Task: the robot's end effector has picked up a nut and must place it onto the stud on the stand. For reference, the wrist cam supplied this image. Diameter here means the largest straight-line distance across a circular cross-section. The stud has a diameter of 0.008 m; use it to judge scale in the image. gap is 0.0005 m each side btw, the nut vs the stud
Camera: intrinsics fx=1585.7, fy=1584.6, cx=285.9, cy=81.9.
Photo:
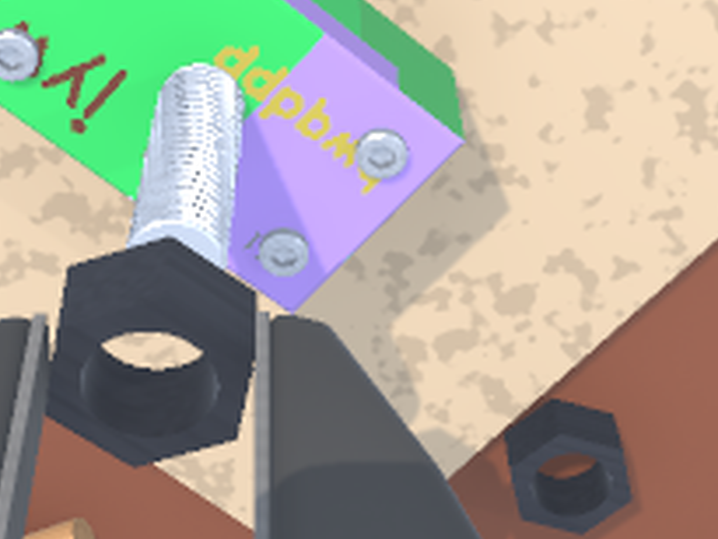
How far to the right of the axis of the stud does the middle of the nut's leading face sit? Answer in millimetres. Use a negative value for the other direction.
-0.7
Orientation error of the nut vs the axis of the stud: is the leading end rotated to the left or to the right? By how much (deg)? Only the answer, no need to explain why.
3 degrees left
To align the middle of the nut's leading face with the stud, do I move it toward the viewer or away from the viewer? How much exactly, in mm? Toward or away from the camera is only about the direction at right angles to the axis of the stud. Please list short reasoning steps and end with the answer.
Leading end at [155, 318], stud at [174, 265]
Gap along the axis ≈ 11.0 mm
Pushed straight on, it lands at [170, 236]
Its miss has a component of 27.9 px toward the viewer
Scale that way ≈ 11.37 px/mm
Offset = 27.9 / 11.37 = 2.5 mm
Answer: 2.5 mm away
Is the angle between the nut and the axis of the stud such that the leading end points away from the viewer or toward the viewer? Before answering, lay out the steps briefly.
Leading end at [155, 318]
10 mm back along its center line: [145, 420]
If it were straight, that would be at [139, 408]
The difference has a component of 11.1 px away from the viewer
At about 12.85 px/mm, that's 11.1 / 12.85 = 0.9 mm
Its tail end leans asin(0.9 / 10) = 5° that way, so its leading end points toward the viewer
Answer: toward
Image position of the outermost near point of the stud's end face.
[181, 221]
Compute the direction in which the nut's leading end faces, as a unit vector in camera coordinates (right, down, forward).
[-0.01, -0.51, 0.86]
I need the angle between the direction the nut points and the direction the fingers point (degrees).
0
